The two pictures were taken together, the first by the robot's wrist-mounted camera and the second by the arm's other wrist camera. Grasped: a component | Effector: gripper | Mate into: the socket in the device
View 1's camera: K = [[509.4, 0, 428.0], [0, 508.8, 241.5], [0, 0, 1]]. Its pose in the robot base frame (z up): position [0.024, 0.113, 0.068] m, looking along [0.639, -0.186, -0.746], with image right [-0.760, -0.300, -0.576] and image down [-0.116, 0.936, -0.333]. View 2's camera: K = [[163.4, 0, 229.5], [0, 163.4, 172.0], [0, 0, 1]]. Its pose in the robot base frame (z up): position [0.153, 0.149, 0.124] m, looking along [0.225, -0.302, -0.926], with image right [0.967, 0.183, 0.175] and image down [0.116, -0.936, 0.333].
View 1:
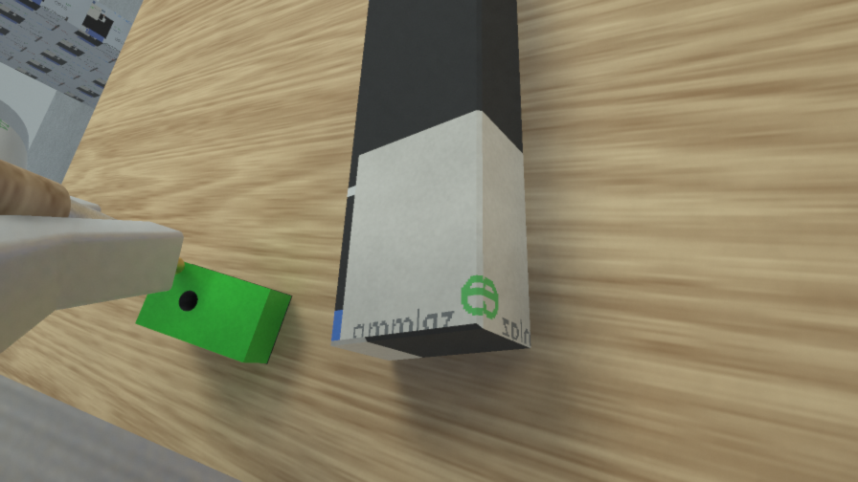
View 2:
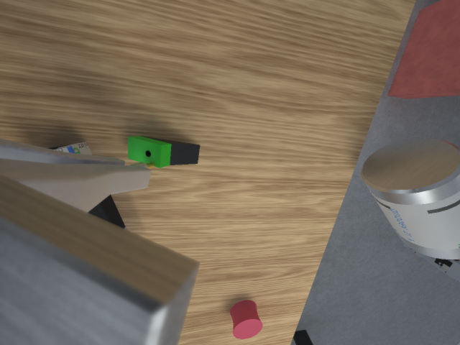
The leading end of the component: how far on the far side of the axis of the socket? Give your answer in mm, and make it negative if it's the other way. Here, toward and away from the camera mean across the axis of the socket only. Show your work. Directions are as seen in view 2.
View 2: tip at (153,164), socket at (148,153)
View 1: tip at (178,266), socket at (188,300)
Let g be the gap along the axis, d the offset away from view 2's camera, and s the offset downward in view 2
s ≈ 7.2 mm
In view 2 it looks -1.2 mm out along the axis: 0.69 g + 0.72 d - 0.03 s = -1.2
In view 1 it looks 3.7 mm out along the axis: 0.58 g - 0.77 d + 0.26 s = 3.7
Solving: g = 0.6 mm, d = -1.9 mm
Answer: -1.9
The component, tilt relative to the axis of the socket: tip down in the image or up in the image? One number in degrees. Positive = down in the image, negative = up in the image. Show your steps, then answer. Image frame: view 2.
Tip at (153,164)
10 mm back along its center line: (140,168)
If it were straight, that would be at (140,167)
The difference has a component of 0.7 px down in the image
At about 1.77 px/mm, that's 0.7 / 1.77 = 0.4 mm
Its rear end leans asin(0.4 / 10) = 2° that way, so its tip points up in the image
Answer: -2
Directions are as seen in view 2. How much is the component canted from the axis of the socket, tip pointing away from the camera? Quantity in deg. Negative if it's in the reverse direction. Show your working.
If it were straight, the component would be seen about 43° from end-on
It's seen about 45° from end-on
Its rear end leans 45 - 43 = 2° away from the camera, so its tip points toward the camera
Answer: -2
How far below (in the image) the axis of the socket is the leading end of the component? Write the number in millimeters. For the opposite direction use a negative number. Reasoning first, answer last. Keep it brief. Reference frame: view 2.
Tip at (153,164), socket at (148,153)
Gap along the axis ≈ 0.6 mm
Pushed straight in, it lands at (154,164)
Its miss has a component of 11.7 px down in the image
Scale that way ≈ 1.62 px/mm
Offset = 11.7 / 1.62 = 7.2 mm
Answer: 7.2
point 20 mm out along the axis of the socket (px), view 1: (112,284)
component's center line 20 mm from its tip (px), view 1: (104,238)
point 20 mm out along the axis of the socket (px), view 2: (119,159)
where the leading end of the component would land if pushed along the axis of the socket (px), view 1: (180,267)
